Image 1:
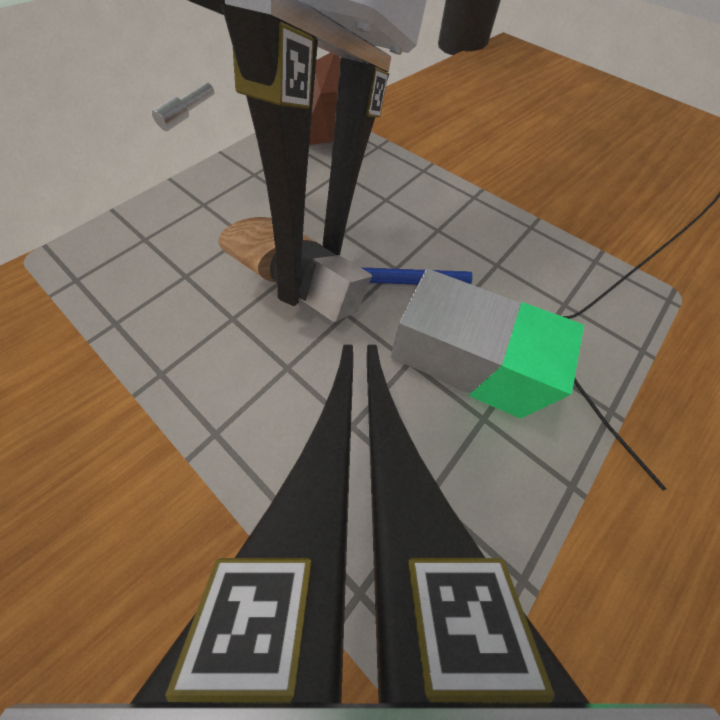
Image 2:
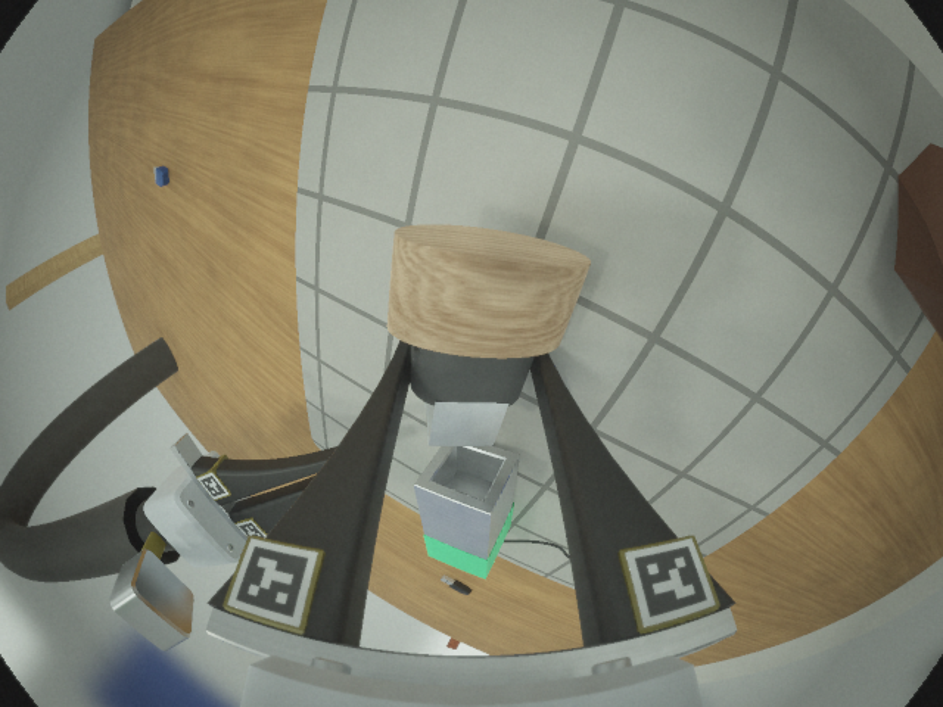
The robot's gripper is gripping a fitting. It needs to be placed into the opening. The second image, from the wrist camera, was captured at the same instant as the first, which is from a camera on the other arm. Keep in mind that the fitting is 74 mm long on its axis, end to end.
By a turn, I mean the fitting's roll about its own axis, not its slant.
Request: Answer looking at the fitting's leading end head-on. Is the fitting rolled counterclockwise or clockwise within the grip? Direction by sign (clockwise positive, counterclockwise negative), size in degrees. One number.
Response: +8.7

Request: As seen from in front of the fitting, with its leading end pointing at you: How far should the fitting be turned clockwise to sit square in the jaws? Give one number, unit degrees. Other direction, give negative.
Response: -8.7

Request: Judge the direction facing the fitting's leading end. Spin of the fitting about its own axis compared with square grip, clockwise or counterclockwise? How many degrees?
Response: Clockwise, 8.7°

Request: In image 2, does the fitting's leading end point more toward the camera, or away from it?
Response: Away

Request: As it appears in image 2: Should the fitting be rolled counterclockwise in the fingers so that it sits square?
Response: No

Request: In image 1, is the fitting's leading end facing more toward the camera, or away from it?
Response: Toward
